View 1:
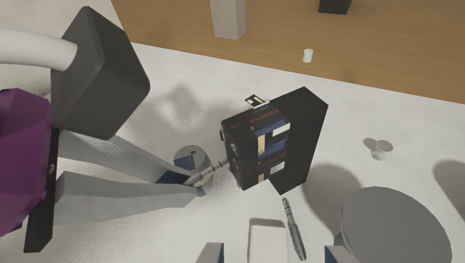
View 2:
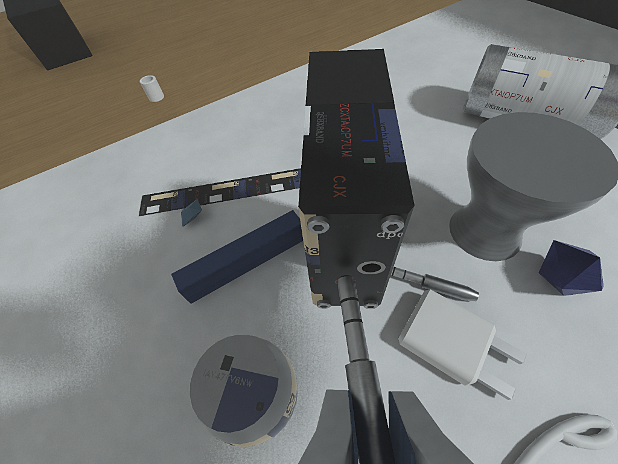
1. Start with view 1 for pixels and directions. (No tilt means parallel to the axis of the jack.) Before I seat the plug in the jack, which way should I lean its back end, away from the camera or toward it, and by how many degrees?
Away from the camera, by 3 degrees.
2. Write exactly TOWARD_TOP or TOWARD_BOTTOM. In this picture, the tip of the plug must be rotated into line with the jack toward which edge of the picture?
TOWARD_BOTTOM
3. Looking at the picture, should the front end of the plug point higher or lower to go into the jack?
lower
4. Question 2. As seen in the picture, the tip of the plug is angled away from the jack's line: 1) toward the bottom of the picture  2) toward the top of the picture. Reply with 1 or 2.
2
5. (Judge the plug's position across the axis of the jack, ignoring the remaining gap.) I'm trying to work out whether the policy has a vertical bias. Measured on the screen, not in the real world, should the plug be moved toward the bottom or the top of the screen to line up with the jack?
Bottom
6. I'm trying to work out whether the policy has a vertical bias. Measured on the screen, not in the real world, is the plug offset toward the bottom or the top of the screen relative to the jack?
Top
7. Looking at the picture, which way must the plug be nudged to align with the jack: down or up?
Down
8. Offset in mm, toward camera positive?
-7.3 mm
